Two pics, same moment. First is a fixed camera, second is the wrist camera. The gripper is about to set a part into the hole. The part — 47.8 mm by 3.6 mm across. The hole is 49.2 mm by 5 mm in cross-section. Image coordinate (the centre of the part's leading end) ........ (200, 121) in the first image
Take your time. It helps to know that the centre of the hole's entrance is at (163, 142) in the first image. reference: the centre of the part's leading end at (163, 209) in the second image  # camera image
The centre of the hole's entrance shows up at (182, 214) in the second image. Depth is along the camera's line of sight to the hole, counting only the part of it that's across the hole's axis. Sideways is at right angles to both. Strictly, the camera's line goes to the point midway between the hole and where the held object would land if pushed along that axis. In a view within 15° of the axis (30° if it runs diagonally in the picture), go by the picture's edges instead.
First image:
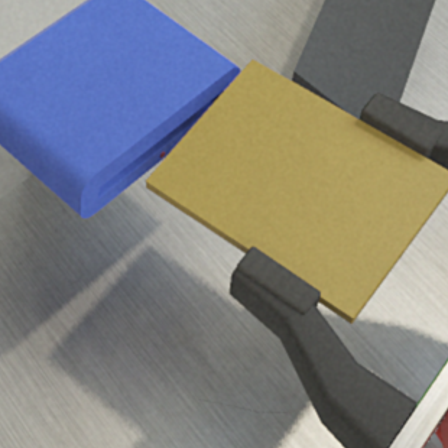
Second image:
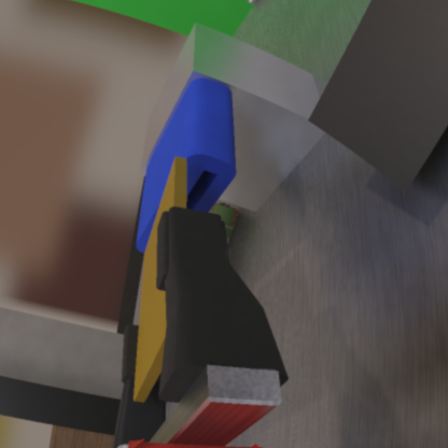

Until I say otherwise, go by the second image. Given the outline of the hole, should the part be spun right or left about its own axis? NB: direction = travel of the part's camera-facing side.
right

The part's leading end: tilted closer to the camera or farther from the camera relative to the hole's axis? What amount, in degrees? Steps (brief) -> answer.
If it were straight, the part would be seen about 50° from end-on
It's seen about 44° from end-on
Its back end leans 50 - 44 = 6° closer to the camera, so its leading end points farther from the camera
=> 6° farther

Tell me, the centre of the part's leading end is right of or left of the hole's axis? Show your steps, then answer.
Leading end at (163, 209), hole at (182, 214)
Gap along the axis ≈ 6.5 mm
Pushed straight in, it lands at (164, 196)
Its miss has a component of 19.4 px left
Scale that way ≈ 2.75 px/mm
Offset = 19.4 / 2.75 = 7.1 mm
=> left

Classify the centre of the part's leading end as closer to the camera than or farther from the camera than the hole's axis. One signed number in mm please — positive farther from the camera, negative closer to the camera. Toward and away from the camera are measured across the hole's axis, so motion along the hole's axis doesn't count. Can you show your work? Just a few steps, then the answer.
The second image: leading end at (163, 209), hole at (182, 214)
The first image: leading end at (200, 121), hole at (163, 142)
Let g be the gap along the axis, d the offset away from the second image's camera, and s the offset to the right in the second image
s ≈ -7.1 mm
In the second image it looks -1.1 mm out along the axis: 0.77 g + 0.64 d + 0.02 s = -1.1
In the first image it looks -10.6 mm across the axis (down is positive): 0.98 d + 0.21 s = -10.6
Solving: g = 6.5 mm, d = -9.3 mm
=> -9.3

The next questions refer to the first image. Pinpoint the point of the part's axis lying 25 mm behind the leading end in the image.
(279, 170)

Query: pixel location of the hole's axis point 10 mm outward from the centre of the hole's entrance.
(190, 164)

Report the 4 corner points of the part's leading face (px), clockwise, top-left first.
(252, 58), (251, 66), (145, 187), (144, 180)

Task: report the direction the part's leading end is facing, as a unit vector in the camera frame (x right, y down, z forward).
[-0.75, -0.48, 0.46]

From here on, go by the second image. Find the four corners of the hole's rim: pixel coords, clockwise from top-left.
(204, 170), (217, 174), (165, 249), (154, 246)

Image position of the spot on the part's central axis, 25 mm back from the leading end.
(160, 265)

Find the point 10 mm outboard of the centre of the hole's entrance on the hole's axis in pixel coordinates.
(181, 235)

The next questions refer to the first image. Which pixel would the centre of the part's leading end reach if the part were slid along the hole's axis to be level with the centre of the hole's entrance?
(182, 107)

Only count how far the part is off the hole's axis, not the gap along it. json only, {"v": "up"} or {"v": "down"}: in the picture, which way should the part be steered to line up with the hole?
{"v": "down"}

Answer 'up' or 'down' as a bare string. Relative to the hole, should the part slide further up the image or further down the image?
down
